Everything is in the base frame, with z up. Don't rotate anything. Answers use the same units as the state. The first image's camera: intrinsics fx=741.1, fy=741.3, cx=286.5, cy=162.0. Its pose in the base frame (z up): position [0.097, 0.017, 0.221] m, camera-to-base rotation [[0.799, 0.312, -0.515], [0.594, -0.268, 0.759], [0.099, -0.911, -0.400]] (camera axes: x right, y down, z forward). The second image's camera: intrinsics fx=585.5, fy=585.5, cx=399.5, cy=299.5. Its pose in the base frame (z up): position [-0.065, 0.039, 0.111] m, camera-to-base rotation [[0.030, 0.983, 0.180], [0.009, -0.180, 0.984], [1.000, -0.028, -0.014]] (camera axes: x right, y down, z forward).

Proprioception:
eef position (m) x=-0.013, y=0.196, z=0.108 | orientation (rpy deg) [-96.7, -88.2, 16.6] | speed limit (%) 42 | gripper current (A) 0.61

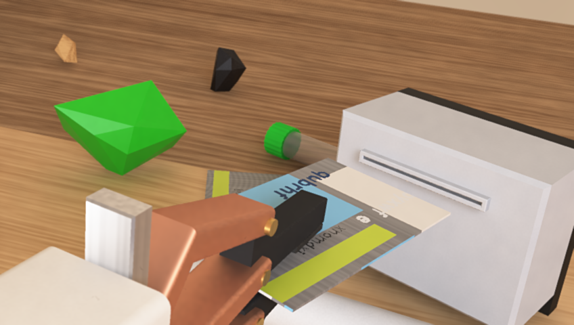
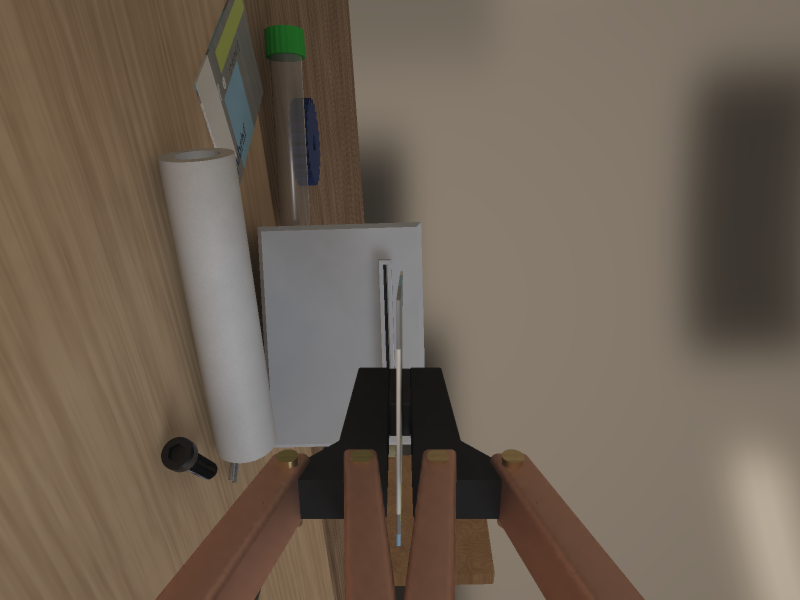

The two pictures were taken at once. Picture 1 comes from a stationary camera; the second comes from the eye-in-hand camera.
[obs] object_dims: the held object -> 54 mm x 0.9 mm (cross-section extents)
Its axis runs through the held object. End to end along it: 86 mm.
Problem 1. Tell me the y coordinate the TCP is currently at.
0.196
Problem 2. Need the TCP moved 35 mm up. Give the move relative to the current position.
x=0.000, y=0.000, z=0.035
